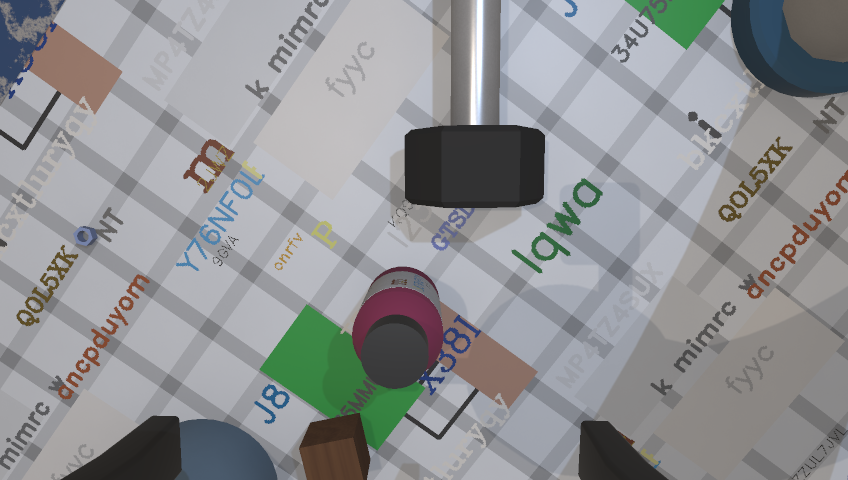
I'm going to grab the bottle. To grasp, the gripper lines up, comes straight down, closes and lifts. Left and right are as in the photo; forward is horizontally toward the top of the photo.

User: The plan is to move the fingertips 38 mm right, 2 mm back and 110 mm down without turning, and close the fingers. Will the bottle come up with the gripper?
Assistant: No

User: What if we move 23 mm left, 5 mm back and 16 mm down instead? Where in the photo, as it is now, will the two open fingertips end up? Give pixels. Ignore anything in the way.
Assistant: [127, 432] and [482, 436]

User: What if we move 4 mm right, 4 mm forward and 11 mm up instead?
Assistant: [174, 453] and [610, 457]

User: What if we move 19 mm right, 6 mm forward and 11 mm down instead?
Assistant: [268, 404] and [639, 408]
